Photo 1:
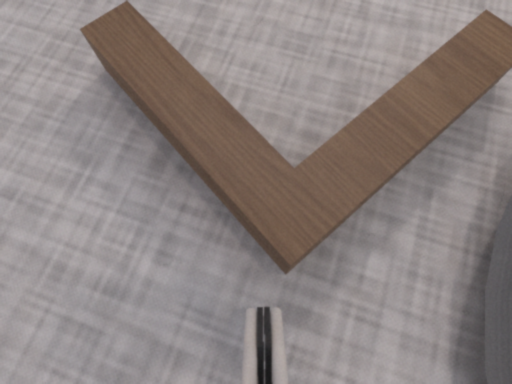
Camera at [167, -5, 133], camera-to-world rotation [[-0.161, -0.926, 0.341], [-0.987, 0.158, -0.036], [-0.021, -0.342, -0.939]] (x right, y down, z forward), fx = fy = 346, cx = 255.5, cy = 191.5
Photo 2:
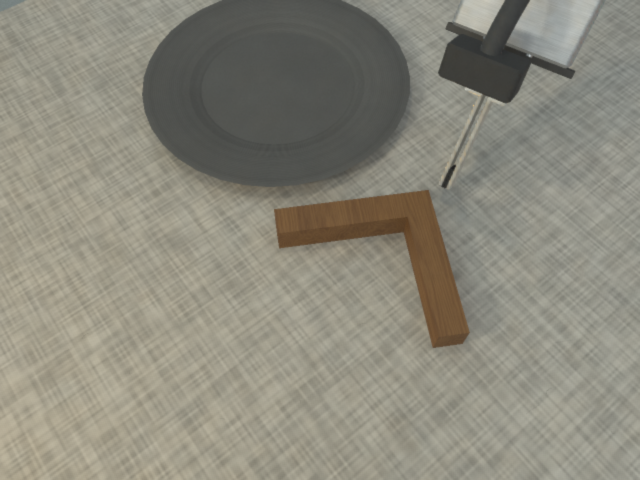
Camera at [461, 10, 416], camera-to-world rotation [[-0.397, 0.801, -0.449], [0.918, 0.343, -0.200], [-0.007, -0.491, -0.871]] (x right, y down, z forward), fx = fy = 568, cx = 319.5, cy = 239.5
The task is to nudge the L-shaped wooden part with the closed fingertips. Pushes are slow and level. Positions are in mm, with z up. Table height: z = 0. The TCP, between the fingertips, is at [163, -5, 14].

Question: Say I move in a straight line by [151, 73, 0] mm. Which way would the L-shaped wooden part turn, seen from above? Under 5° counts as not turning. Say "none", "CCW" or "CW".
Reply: none

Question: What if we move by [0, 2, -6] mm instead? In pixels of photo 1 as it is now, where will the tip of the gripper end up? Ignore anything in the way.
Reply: [256, 331]

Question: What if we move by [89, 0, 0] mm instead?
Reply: [226, 97]
